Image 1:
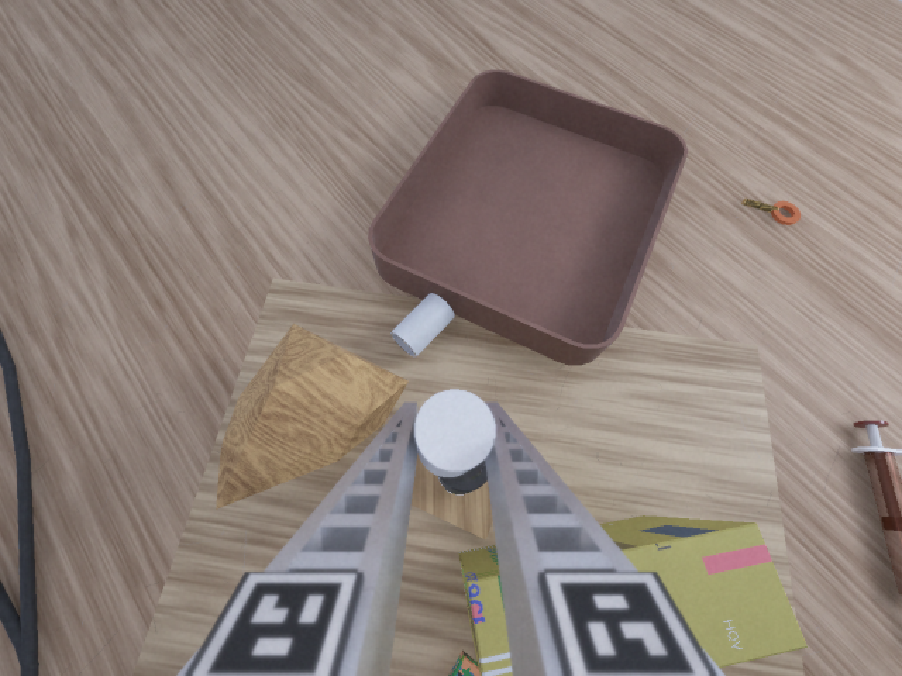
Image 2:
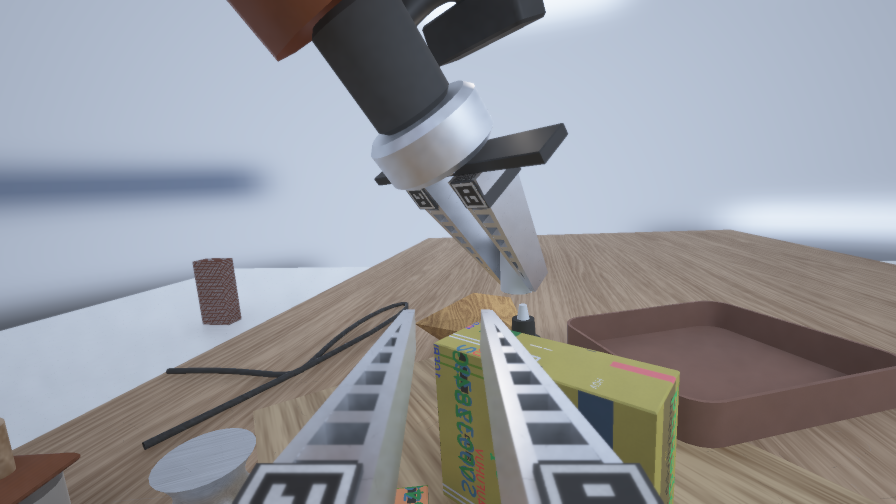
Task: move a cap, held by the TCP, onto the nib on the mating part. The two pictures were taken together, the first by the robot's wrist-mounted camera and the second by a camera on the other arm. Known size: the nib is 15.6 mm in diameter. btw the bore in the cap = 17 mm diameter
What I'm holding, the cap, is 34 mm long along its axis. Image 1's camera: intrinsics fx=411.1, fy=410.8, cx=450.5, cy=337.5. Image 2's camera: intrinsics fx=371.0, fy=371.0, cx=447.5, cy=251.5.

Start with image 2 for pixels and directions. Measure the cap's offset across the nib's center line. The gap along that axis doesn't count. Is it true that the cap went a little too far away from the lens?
Yes

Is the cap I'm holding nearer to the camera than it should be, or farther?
It's farther than it should be.

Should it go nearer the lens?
Yes

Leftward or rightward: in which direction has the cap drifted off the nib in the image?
Leftward

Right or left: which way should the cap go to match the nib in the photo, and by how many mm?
Right, 3.6 mm
